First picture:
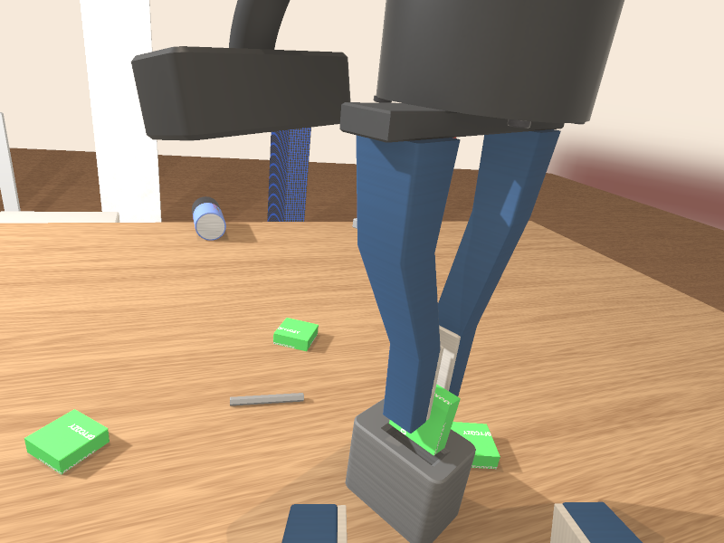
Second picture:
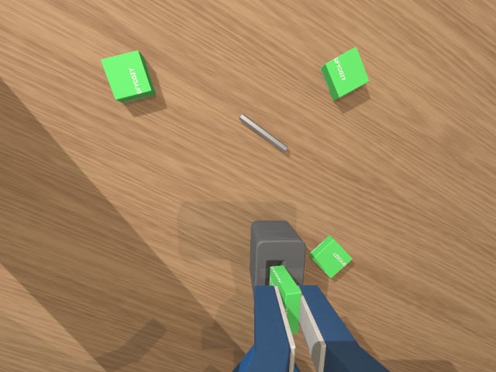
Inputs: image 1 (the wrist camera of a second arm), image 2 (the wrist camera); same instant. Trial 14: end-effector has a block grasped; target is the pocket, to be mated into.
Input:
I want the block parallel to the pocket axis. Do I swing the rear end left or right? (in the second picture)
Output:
Left

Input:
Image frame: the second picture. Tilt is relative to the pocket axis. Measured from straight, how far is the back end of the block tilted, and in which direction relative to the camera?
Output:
2.8°, away from the camera

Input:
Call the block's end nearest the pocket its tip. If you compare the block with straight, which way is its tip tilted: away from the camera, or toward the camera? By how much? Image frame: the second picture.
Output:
Toward the camera, 2.8 degrees

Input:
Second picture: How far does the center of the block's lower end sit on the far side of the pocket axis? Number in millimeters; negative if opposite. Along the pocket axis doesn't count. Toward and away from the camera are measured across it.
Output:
0.1
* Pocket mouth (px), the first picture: (415, 439)
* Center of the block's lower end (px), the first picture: (416, 435)
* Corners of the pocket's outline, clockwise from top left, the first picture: (386, 428), (399, 419), (444, 450), (432, 461)
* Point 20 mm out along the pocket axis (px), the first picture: (424, 395)
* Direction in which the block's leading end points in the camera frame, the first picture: [-0.21, 0.93, 0.30]
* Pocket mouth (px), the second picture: (275, 280)
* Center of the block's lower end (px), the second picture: (275, 283)
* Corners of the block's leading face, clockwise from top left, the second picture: (270, 266), (283, 265), (280, 299), (268, 300)
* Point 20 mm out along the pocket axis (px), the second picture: (284, 309)
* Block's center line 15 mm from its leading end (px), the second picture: (286, 303)
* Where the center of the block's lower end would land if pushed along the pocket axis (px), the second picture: (274, 280)
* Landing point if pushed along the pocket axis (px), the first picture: (415, 439)

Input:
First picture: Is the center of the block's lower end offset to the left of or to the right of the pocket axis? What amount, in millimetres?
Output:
Right, 0.1 mm
